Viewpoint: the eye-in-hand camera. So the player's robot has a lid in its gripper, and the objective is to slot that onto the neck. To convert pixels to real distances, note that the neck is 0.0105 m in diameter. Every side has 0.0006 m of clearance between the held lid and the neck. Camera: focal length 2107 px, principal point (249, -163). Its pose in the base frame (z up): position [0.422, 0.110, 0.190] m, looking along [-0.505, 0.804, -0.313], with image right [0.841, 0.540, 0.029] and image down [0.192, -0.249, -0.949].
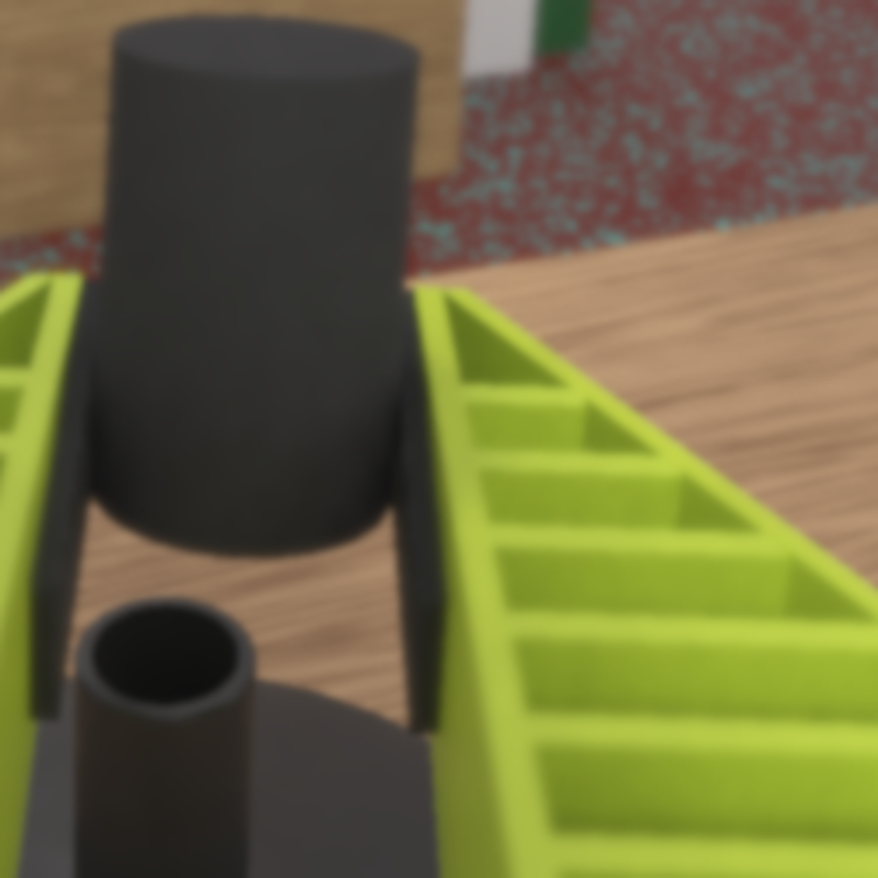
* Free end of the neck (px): (165, 653)
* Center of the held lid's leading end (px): (239, 494)
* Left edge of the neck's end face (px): (74, 651)
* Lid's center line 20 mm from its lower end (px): (261, 130)
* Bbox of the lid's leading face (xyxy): [88, 435, 390, 562]
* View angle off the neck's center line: 51 deg
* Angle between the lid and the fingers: 102 deg
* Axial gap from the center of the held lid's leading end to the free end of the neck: 13.4 mm
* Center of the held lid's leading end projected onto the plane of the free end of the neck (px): (233, 699)
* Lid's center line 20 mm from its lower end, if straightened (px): (250, 158)

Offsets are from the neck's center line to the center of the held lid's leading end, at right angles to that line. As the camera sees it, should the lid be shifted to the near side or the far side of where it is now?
the far side

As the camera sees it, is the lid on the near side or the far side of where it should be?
the near side

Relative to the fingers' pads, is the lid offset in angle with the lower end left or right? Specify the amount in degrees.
Left, 1 deg

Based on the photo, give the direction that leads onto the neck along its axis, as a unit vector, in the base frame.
[0.00, 0.00, -1.00]

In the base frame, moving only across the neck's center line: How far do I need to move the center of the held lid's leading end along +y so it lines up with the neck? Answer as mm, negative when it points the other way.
0.9

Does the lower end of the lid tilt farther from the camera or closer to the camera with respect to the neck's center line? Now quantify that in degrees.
Closer, 12 deg

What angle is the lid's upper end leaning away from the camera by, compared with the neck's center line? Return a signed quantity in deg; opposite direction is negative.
12

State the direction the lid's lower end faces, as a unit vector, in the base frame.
[0.09, -0.19, -0.98]

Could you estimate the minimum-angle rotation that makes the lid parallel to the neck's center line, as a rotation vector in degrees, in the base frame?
[11, 5, 0]
